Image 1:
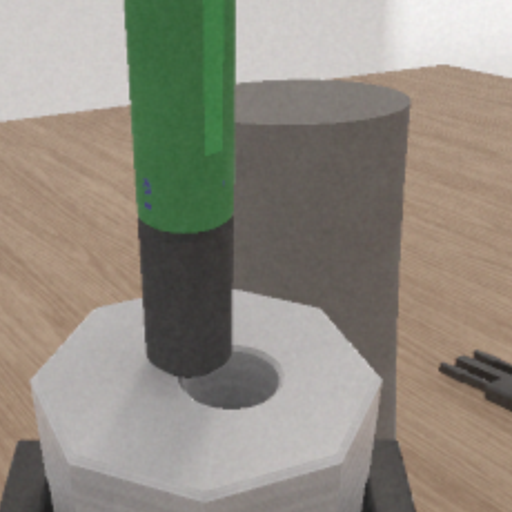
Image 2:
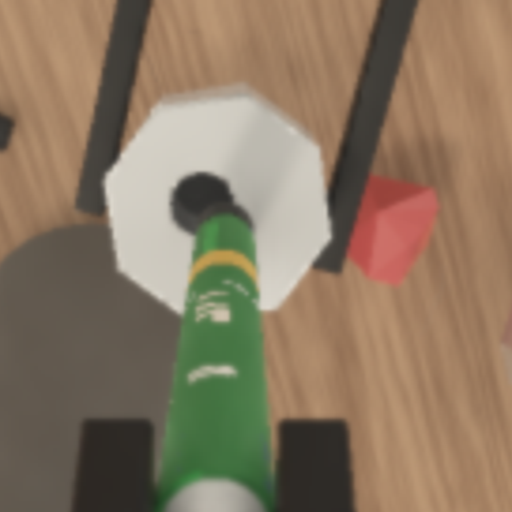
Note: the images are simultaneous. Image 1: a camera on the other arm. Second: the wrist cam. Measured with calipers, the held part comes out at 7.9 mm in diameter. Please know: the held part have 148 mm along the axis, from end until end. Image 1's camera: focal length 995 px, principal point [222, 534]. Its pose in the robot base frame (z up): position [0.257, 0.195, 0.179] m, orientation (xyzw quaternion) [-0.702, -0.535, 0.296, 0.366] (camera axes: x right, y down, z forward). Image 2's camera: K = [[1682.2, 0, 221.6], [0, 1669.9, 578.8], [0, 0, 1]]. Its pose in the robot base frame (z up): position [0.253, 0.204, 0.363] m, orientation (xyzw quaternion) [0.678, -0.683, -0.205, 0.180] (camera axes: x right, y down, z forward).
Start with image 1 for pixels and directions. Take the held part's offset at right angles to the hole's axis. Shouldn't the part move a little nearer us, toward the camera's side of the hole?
Yes
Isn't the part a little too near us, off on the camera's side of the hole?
No
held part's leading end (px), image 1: [189, 358]
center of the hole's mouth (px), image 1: [231, 375]
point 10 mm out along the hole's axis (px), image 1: [232, 278]
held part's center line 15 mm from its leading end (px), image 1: [185, 206]
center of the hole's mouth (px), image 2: [202, 205]
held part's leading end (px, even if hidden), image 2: [225, 229]
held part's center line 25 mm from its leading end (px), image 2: [224, 258]
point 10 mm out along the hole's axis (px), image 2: [200, 214]
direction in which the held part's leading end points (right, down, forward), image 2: [0.01, -0.34, 0.94]
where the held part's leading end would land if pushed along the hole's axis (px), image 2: [225, 229]
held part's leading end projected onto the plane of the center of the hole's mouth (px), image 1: [189, 359]
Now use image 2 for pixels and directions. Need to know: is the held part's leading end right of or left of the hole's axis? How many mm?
3.1 mm right
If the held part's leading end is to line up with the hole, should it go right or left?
left
